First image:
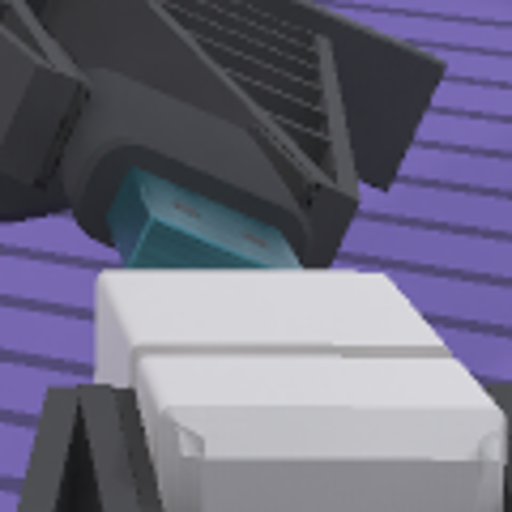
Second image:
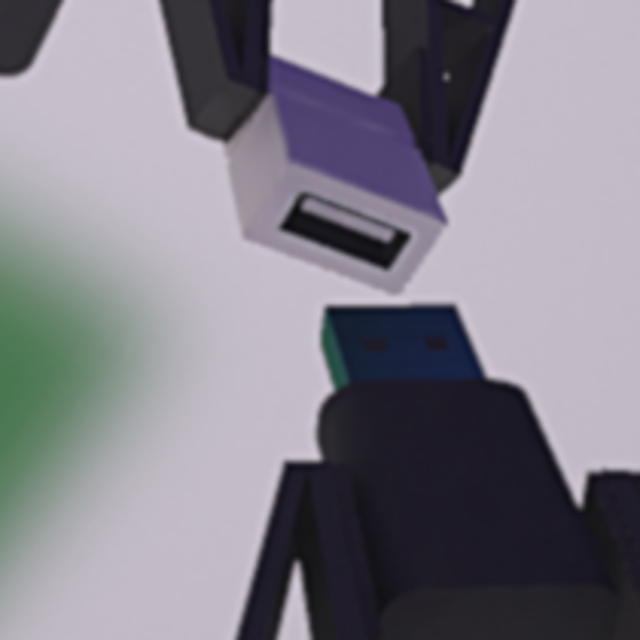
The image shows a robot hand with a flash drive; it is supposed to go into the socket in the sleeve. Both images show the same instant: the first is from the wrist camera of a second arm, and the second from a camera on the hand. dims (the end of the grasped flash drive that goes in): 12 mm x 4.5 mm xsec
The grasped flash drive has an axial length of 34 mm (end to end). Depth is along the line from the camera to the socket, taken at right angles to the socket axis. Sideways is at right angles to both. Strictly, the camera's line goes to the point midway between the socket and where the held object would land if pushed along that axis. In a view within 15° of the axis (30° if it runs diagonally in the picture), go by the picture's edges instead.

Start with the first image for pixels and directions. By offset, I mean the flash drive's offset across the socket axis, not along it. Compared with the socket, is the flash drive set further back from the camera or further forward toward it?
Further back
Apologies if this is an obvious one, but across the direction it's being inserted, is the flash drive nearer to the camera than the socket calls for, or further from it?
further
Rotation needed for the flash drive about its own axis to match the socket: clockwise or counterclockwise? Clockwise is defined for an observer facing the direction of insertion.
Clockwise
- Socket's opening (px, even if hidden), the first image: (240, 351)
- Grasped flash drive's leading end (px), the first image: (219, 280)
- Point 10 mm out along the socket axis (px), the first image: (208, 296)
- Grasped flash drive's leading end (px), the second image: (387, 322)
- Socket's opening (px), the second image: (345, 231)
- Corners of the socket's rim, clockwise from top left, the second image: (301, 189), (414, 233), (389, 271), (277, 229)
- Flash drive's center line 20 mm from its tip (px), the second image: (446, 486)
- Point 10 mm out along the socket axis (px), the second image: (365, 294)
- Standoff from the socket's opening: 13.5 mm
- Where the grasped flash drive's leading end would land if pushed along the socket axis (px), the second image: (359, 236)
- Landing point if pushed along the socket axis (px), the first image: (263, 351)
